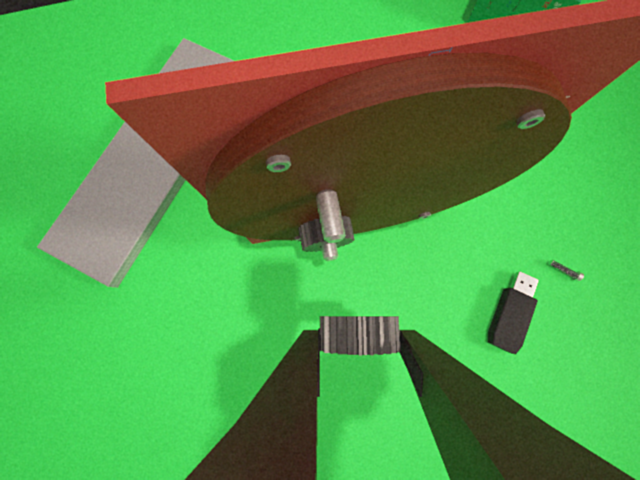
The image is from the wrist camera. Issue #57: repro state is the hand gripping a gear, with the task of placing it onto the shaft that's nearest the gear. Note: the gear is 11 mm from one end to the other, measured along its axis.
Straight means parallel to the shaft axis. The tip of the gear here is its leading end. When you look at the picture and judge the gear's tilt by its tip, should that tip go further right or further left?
The tip should go further left.

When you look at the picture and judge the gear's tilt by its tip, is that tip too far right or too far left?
The tip is too far right.

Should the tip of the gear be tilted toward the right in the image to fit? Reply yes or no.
no

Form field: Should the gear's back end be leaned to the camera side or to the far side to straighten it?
The back end should be leaned 2° to the far side.

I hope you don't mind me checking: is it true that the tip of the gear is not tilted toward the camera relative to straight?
Yes

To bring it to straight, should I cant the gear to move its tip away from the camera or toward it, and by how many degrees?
Tip toward the camera, 2°

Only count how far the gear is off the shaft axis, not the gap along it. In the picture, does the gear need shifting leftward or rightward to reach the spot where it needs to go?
It needs shifting leftward.

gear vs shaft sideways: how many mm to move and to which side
2.6 mm, left

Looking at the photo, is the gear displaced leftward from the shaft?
No
